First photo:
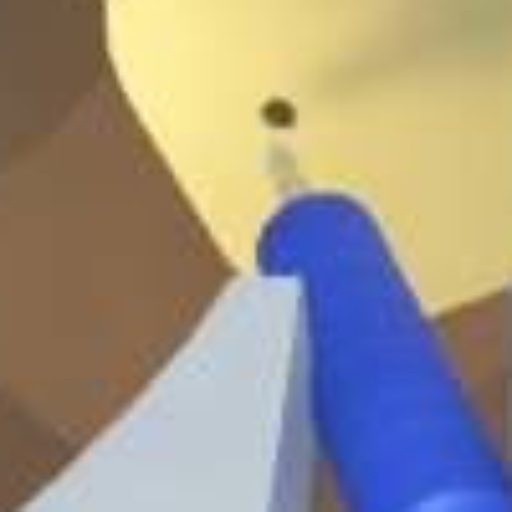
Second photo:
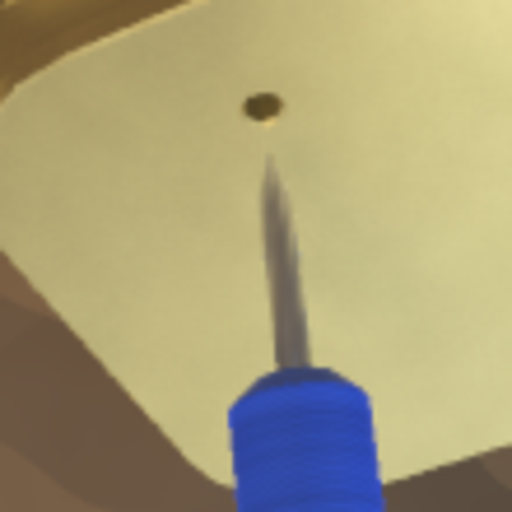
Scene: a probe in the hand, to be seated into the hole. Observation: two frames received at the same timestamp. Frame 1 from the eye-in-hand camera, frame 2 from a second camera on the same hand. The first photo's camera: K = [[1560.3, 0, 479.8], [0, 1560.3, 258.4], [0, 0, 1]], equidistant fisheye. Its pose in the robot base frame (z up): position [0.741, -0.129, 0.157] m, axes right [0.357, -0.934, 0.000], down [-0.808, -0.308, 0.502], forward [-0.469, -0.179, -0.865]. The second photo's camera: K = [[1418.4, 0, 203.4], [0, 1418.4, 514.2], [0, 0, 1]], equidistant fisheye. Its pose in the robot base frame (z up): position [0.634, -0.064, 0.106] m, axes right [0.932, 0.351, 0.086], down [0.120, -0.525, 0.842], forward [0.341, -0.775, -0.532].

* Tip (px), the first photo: (271, 141)
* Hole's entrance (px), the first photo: (278, 116)
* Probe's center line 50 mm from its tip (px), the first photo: (403, 442)
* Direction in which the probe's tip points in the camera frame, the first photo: [-0.29, -0.48, 0.83]
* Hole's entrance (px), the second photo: (262, 110)
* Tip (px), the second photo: (269, 154)
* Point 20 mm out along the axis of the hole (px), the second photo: (293, 288)
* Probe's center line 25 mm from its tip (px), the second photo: (303, 448)
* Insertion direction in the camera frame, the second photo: [-0.09, -0.84, 0.53]
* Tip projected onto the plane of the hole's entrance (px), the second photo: (261, 110)
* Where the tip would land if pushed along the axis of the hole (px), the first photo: (278, 117)
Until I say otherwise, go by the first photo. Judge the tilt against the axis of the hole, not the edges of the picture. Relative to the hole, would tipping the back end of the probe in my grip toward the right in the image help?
No
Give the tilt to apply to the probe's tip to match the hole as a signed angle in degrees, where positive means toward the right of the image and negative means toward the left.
+16°
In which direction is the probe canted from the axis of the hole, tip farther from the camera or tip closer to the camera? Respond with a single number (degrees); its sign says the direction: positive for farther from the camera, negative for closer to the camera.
5
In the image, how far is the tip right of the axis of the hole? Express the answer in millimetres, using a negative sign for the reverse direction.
0.0
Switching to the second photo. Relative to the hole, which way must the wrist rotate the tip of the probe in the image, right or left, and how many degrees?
Left, 2 degrees
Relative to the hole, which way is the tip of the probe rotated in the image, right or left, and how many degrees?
Right, 2 degrees
